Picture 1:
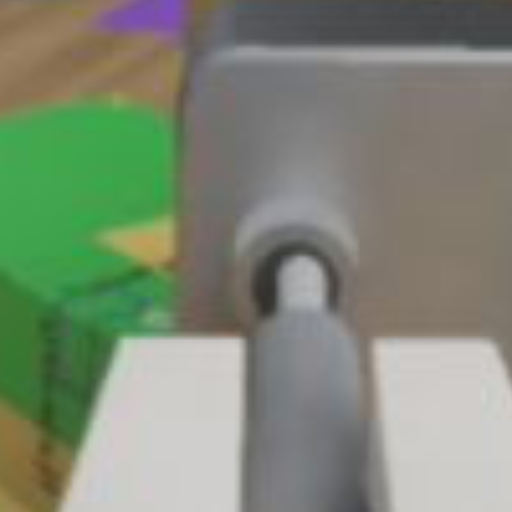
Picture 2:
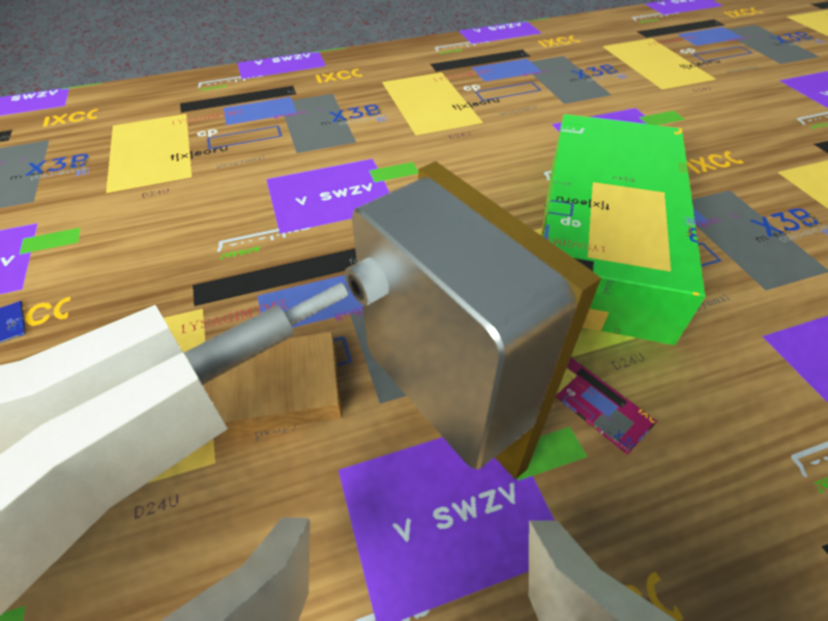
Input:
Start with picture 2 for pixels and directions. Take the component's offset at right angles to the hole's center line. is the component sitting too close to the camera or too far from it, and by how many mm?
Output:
too close to the camera, 2.0 mm
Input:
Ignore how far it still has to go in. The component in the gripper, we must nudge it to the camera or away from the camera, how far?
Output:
Away from the camera, 2.0 mm.
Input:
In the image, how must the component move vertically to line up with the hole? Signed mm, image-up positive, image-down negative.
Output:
-1.0 mm
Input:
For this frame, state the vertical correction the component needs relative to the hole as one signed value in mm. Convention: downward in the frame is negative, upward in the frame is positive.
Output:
-1.0 mm
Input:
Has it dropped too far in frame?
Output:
No
